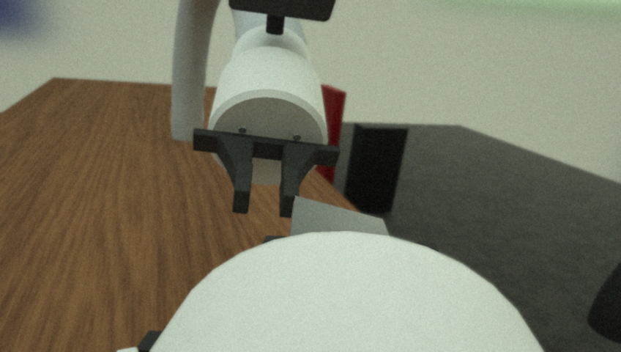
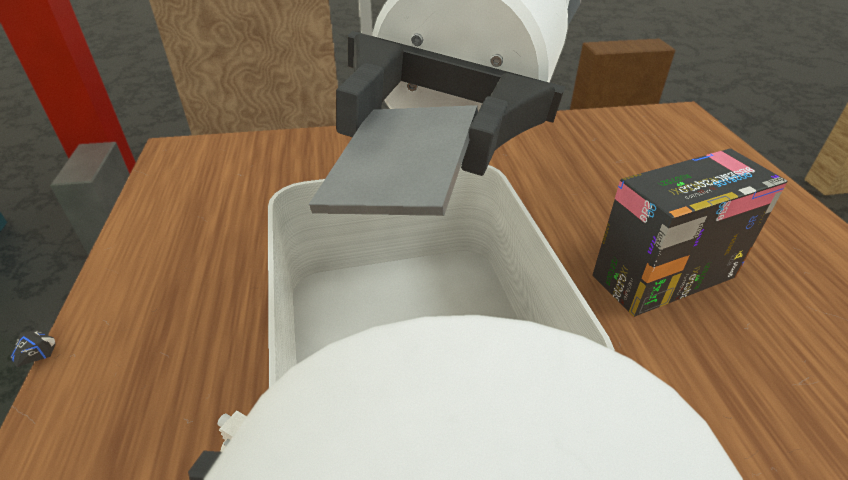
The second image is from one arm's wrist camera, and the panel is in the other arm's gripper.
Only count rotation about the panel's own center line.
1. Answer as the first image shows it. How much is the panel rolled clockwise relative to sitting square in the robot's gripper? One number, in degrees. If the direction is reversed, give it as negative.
+16.3
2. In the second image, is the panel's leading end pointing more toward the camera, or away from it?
Toward
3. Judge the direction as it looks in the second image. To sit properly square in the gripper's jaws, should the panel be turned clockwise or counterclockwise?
Clockwise
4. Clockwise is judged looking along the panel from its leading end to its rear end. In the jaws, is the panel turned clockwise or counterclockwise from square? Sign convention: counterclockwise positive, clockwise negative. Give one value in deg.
+16.3
